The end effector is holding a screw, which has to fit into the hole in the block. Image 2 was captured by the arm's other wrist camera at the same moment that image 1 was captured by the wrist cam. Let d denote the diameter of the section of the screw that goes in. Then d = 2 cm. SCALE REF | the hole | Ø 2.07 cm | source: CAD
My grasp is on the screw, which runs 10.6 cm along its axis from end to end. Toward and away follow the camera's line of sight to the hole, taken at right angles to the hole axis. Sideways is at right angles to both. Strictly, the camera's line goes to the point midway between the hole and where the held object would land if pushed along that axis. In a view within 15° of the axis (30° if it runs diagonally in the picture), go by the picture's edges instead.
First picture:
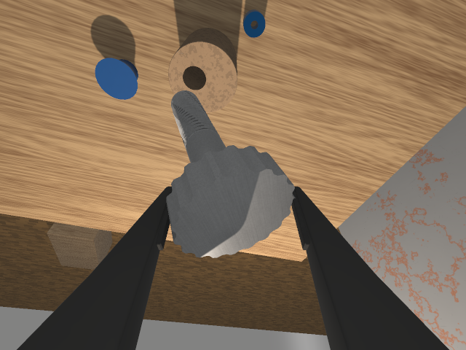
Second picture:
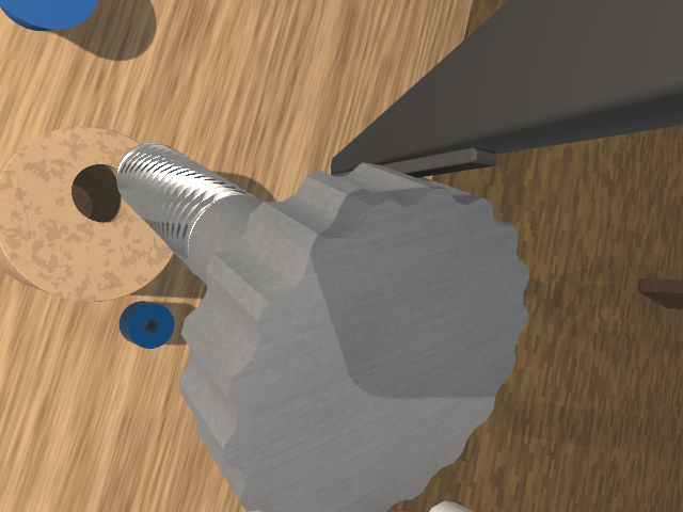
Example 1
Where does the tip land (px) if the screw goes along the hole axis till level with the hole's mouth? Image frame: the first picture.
(194, 78)
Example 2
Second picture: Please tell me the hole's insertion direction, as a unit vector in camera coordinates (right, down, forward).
[-0.60, -0.01, 0.80]
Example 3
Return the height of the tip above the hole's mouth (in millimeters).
53.6 mm
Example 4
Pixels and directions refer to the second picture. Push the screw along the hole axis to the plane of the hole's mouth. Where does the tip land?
(104, 194)
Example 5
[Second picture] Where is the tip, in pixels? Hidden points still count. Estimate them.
(152, 177)
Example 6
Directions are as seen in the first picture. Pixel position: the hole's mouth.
(194, 78)
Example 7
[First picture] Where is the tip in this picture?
(184, 103)
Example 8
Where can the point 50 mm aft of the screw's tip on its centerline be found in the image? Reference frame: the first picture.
(201, 140)
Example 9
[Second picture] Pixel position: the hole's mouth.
(103, 193)
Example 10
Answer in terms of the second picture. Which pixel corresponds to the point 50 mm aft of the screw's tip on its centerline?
(224, 234)
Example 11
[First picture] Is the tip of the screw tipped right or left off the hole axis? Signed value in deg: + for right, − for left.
-18
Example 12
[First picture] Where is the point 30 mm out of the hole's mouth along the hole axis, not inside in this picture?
(189, 91)
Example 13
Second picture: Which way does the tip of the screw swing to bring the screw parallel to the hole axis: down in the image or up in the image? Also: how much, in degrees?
Down, 20°
